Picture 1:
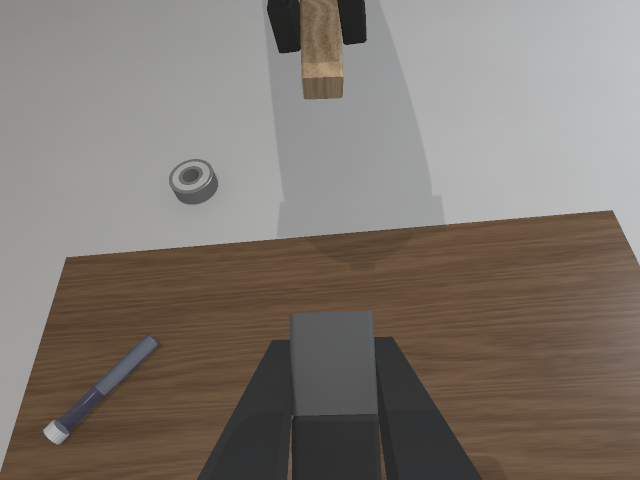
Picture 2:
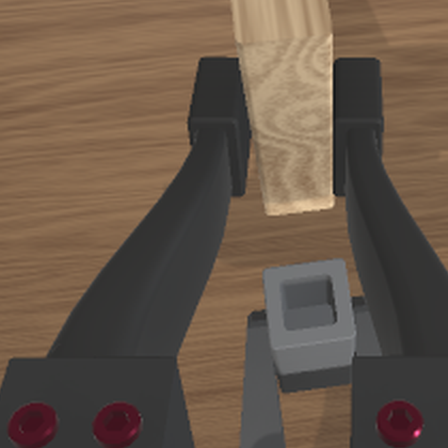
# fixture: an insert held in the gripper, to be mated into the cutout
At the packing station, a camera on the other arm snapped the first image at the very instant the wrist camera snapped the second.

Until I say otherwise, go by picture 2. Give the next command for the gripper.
It's lined up and straight, so guide it straight in.
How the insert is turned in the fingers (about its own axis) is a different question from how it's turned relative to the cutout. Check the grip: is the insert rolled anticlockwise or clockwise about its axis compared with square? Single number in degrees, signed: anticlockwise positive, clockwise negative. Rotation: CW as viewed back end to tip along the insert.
8
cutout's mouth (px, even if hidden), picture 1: [331, 313]
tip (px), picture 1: [322, 88]
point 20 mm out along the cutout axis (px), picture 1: [328, 242]
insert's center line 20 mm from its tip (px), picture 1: [320, 31]
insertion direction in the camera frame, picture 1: [0.03, 0.98, -0.21]
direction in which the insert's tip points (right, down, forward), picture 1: [0.03, 0.98, -0.21]
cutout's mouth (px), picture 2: [308, 302]
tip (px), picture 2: [296, 181]
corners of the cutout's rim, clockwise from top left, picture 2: [278, 280], [330, 273], [338, 324], [284, 331]
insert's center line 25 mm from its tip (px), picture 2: [289, 111]
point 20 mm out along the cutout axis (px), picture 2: [305, 274]
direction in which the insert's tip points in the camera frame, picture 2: [-0.02, 0.47, 0.88]
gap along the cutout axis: 68 mm
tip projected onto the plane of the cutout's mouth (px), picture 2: [307, 302]
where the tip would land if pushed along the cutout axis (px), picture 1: [330, 313]
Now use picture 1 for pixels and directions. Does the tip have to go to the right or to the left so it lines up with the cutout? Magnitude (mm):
0 mm
